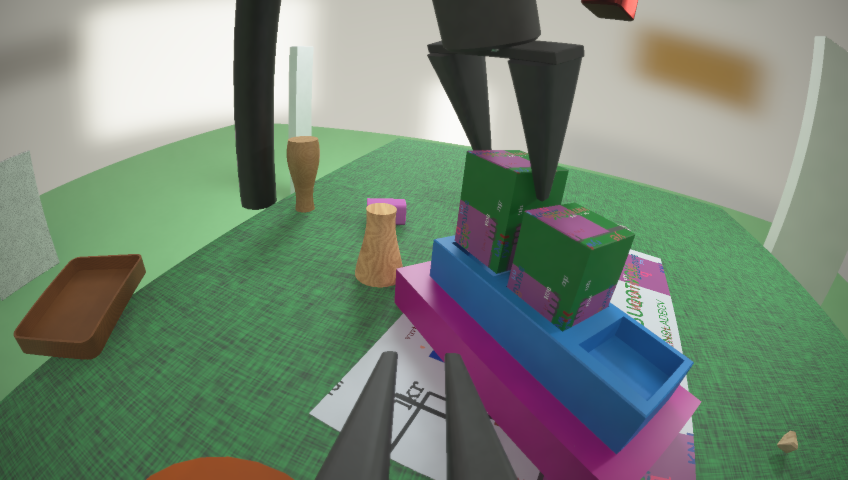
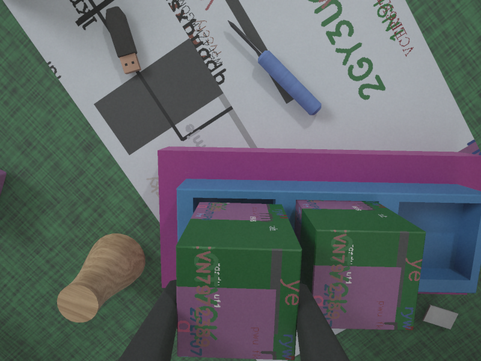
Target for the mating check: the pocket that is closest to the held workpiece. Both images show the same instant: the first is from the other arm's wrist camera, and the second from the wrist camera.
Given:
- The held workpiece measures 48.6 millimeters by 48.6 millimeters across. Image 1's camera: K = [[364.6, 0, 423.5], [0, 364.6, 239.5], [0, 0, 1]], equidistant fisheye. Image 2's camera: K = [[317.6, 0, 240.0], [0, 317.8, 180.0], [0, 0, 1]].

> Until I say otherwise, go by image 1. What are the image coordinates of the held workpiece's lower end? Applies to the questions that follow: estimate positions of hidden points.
(500, 250)
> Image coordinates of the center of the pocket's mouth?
(497, 251)
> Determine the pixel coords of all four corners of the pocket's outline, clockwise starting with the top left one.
(451, 242), (500, 232), (544, 261), (493, 276)
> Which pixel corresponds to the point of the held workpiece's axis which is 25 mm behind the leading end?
(507, 219)
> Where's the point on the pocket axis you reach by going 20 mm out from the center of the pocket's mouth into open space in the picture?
(502, 227)
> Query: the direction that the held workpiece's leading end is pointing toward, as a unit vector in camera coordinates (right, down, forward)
[-0.09, 0.88, 0.46]
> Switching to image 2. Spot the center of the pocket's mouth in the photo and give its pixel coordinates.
(233, 237)
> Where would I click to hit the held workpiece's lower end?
(239, 241)
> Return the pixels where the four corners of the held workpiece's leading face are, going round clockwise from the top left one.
(200, 202), (280, 205), (276, 279), (200, 276)
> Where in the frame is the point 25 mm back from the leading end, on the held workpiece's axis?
(239, 259)
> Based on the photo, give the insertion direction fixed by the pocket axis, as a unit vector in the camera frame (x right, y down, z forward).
[0.01, -0.19, 0.98]
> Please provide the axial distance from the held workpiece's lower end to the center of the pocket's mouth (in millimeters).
3 mm
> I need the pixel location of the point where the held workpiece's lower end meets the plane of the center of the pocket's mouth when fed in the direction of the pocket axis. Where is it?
(239, 239)
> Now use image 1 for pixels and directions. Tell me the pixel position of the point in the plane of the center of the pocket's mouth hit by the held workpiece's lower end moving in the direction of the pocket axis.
(499, 254)
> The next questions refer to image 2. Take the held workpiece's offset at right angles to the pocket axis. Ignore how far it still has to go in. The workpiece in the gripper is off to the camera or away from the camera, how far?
Away from the camera, 1 mm.
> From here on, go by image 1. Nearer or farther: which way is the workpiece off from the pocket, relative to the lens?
Nearer
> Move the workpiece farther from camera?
Yes
